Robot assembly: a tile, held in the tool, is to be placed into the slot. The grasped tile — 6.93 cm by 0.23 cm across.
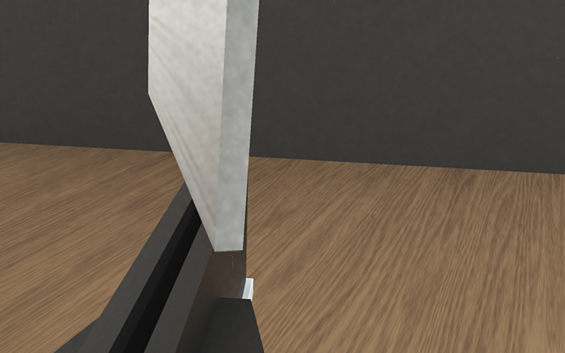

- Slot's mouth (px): [192, 218]
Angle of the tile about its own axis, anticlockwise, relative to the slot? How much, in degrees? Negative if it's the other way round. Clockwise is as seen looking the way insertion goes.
19
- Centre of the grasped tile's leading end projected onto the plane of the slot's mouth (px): [178, 219]
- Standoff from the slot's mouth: 11.4 mm
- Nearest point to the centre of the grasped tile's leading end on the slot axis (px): [191, 141]
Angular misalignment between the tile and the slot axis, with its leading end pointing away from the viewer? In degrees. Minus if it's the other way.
0
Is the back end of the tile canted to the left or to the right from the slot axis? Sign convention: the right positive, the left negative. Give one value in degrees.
3
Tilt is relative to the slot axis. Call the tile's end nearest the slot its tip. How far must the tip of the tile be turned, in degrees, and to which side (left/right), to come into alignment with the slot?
3 degrees, right
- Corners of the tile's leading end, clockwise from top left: [148, 94], [161, 95], [240, 248], [213, 250]
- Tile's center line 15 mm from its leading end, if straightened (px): [174, 28]
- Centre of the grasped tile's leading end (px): [176, 141]
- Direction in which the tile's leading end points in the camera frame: [-0.08, 0.95, 0.31]
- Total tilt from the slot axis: 3 degrees
